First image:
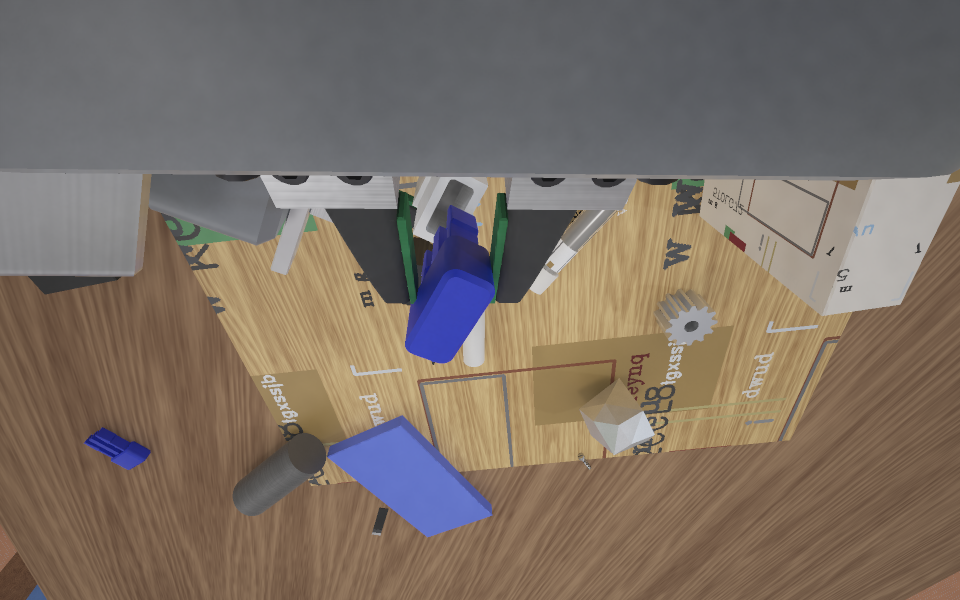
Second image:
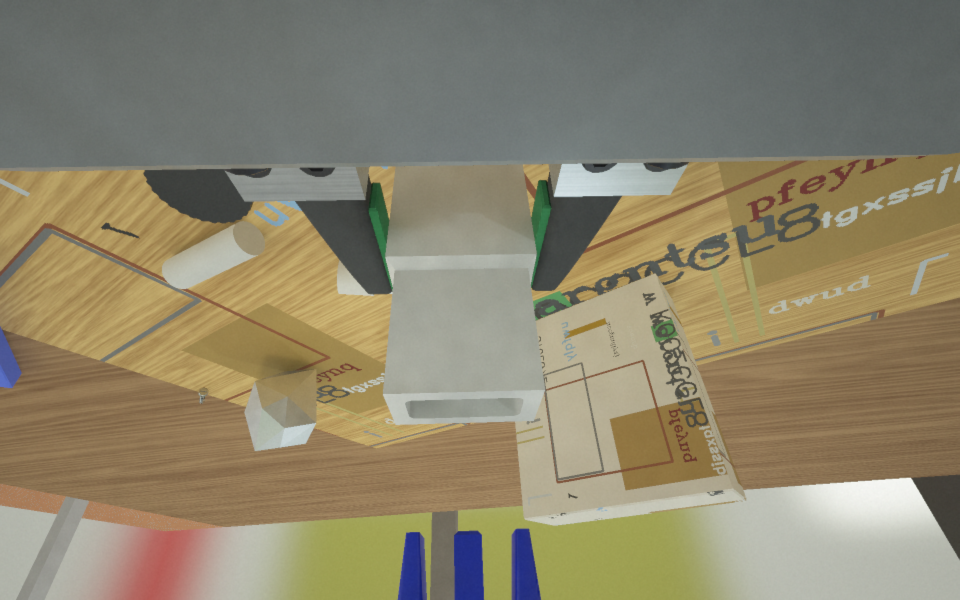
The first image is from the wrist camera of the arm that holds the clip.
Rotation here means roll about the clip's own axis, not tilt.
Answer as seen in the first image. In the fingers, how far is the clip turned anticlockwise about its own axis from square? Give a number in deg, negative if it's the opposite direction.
-27
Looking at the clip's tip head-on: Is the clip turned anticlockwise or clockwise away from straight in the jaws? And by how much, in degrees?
anticlockwise, 27°
